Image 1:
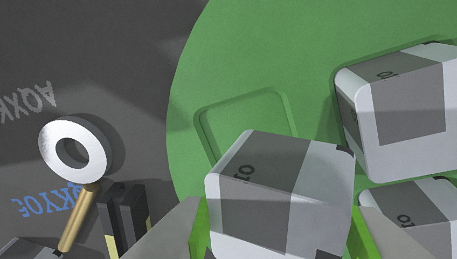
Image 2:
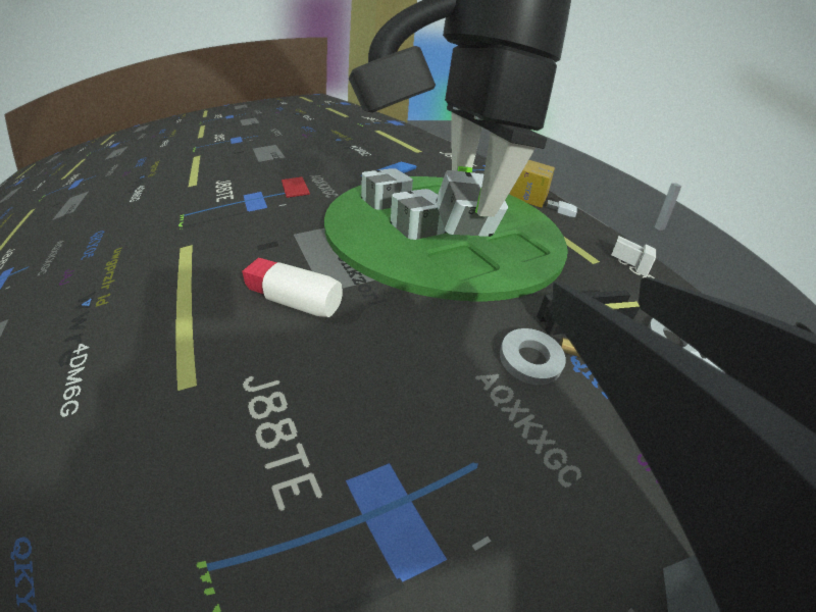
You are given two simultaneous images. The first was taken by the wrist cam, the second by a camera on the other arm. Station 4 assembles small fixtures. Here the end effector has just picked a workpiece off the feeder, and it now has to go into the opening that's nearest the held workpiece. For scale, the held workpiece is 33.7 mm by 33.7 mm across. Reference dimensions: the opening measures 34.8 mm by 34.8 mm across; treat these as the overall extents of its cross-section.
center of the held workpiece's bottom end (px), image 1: (290, 181)
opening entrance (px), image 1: (248, 141)
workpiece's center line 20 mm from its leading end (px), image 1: (272, 227)
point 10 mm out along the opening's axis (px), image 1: (247, 153)
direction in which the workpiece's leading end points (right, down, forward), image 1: [0.43, -0.45, 0.78]
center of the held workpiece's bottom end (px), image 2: (464, 217)
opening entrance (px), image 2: (462, 259)
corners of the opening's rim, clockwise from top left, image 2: (425, 252), (466, 242), (499, 267), (457, 280)
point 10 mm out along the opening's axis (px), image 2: (465, 246)
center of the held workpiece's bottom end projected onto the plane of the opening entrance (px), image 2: (458, 247)
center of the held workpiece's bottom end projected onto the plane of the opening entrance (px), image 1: (285, 147)
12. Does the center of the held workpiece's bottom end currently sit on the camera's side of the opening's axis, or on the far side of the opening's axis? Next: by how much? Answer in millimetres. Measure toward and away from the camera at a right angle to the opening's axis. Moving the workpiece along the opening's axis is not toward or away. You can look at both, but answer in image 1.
far side, 3.1 mm
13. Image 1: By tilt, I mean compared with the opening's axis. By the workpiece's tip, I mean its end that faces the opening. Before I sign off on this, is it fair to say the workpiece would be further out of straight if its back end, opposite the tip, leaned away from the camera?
Yes
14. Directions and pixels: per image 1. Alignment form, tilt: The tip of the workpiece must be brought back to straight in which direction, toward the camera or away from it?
The tip must be brought back 3.6° away from the camera.
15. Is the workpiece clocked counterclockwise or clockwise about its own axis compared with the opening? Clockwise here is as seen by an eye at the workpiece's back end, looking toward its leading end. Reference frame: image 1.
clockwise
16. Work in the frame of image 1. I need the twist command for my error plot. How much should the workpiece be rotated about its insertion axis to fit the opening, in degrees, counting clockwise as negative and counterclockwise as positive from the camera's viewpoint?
18.7°
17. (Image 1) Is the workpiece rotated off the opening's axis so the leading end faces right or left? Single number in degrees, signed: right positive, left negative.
18.1
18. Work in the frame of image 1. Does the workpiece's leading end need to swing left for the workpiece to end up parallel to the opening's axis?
yes
